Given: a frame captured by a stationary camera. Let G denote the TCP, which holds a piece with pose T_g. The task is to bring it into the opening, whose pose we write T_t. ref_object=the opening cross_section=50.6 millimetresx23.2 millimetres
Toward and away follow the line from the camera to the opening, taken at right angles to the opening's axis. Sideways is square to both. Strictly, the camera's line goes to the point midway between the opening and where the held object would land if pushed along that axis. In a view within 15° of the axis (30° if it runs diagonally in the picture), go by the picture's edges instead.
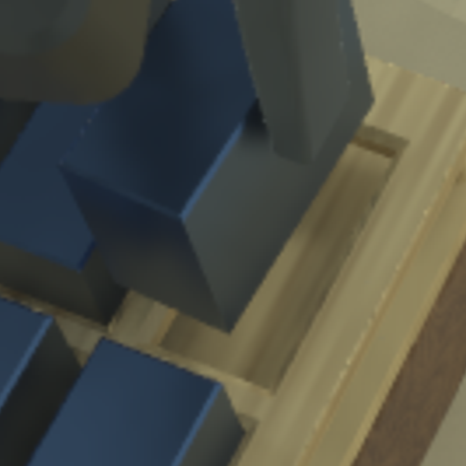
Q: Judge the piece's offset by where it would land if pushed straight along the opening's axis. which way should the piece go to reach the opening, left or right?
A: right
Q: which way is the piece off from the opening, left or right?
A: left
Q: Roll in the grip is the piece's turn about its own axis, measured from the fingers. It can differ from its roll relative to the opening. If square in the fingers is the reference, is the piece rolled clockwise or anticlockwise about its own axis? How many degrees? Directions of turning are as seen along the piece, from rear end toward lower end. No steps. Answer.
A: Clockwise, 3°
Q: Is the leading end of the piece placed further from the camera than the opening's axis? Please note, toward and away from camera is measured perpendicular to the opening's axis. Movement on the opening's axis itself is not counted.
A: Yes
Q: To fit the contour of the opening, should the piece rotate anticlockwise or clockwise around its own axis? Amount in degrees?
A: Anticlockwise, 3°
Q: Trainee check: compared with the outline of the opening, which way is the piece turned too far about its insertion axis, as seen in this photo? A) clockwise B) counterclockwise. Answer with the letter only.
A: A
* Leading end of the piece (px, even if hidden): (248, 192)
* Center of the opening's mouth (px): (274, 239)
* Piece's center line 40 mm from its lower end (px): (208, 78)
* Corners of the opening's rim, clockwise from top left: (280, 103), (395, 145), (267, 385), (147, 338)
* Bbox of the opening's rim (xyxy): [147, 103, 395, 385]
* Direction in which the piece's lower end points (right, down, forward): [-0.02, 0.48, 0.88]
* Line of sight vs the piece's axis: 29°
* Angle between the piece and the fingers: 0°
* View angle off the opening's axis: 28°
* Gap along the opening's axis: 11.2 mm
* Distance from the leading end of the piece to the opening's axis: 4.8 mm
